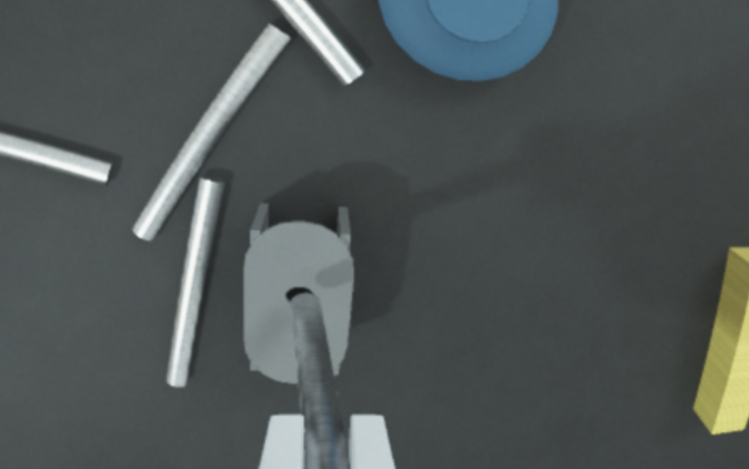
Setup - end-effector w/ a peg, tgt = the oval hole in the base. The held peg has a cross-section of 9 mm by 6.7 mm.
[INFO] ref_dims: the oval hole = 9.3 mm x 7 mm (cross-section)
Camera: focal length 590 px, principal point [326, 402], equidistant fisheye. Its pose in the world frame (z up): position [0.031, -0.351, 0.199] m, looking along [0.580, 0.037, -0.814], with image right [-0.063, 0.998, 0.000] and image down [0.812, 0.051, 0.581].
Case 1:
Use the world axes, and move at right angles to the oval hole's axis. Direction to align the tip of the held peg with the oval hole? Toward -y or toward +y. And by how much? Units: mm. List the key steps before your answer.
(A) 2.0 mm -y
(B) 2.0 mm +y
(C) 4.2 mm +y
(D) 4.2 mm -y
Move to the right ≈ -1.9 mm, along [0.03, 1.00, 0.00]
Move away from the viewer ≈ 2.8 mm, along [1.00, -0.03, 0.00]
y: -1.9 × 1.0 + 2.8 × -0.03 = -2.0 mm
Answer: A

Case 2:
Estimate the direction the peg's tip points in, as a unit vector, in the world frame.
[-0.03, -0.10, -0.99]

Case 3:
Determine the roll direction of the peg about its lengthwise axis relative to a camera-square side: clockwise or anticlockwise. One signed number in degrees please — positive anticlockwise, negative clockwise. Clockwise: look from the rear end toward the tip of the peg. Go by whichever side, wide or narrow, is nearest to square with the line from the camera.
-6

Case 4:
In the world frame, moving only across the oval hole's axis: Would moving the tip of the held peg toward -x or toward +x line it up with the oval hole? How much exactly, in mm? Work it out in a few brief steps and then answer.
Move to the right ≈ -1.9 mm, along [0.03, 1.00, 0.00]
Move away from the viewer ≈ 2.8 mm, along [1.00, -0.03, 0.00]
x: -1.9 × 0.03 + 2.8 × 1.0 = 2.7 mm
Answer: +x, 2.7 mm

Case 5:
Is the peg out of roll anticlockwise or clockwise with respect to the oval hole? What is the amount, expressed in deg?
anticlockwise, 4 deg

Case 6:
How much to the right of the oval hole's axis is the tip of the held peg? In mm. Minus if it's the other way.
1.9

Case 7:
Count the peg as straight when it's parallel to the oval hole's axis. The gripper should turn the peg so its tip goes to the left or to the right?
So the tip goes to the right.

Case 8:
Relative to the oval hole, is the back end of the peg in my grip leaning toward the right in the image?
Yes

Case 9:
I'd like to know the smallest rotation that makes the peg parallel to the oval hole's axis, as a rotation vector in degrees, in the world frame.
[5, -2, 0]

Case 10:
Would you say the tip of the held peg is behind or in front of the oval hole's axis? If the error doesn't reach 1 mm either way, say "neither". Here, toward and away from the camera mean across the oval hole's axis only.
in front

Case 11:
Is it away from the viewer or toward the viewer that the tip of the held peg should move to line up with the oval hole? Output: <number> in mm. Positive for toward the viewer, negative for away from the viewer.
-2.8

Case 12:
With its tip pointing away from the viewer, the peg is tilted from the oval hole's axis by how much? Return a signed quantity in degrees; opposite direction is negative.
-2

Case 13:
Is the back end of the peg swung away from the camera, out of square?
Yes
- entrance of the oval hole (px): [299, 296]
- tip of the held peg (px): [305, 303]
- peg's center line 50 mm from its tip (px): [319, 407]
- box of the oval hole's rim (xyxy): [285, 286, 314, 306]
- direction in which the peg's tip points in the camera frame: [-0.09, -0.61, 0.79]
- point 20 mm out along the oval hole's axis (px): [297, 327]
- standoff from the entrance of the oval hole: 10.1 mm
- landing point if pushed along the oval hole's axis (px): [306, 289]
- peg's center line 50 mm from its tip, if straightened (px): [299, 401]
